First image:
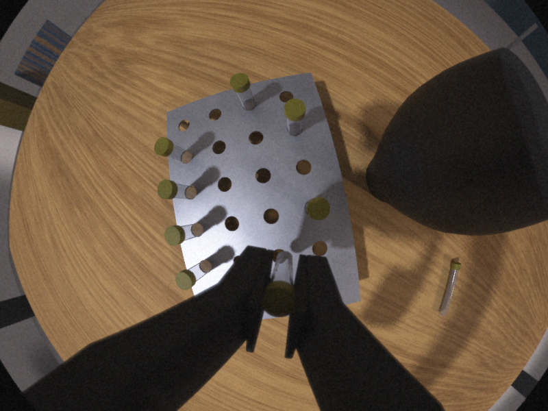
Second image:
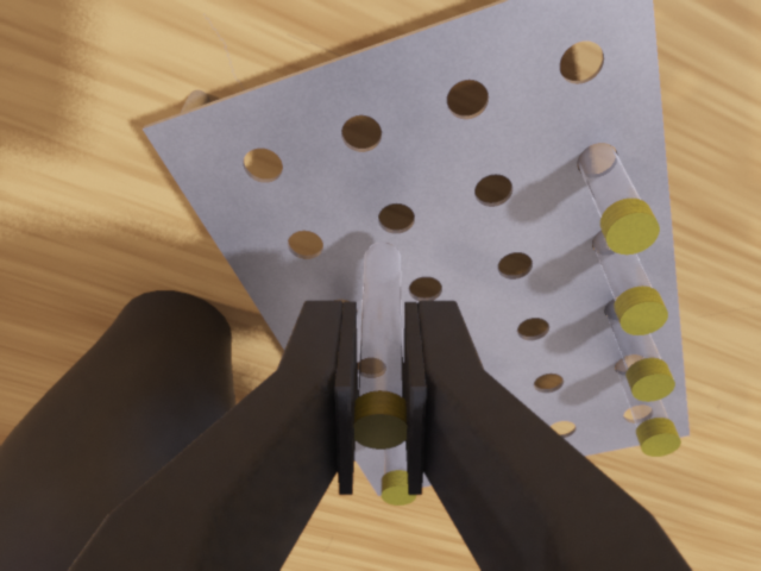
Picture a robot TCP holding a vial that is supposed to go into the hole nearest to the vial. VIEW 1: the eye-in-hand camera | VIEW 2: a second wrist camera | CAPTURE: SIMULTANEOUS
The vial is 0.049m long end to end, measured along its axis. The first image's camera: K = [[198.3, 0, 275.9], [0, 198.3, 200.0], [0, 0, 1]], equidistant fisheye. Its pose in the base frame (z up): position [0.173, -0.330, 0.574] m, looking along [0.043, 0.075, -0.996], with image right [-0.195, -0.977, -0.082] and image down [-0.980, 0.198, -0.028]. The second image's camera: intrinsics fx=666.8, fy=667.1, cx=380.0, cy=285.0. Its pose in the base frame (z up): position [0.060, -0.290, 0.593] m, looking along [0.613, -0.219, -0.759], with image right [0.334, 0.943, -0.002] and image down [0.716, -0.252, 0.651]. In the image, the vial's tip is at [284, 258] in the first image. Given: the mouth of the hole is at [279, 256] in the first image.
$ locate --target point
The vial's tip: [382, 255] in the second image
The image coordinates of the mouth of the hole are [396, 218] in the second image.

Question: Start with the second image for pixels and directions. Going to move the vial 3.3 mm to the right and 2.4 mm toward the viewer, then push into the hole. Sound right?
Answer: Yes. It's already straight, so go ahead.
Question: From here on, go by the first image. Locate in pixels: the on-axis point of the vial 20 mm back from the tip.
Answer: [283, 270]
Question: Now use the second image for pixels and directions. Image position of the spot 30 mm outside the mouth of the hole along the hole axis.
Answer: [398, 305]
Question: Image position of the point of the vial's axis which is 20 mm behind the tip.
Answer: [381, 316]
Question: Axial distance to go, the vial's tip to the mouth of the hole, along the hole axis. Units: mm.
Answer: 10.7 mm
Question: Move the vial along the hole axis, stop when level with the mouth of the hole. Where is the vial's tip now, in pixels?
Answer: [382, 227]
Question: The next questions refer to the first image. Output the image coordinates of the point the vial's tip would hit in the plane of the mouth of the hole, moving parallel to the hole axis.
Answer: [285, 253]
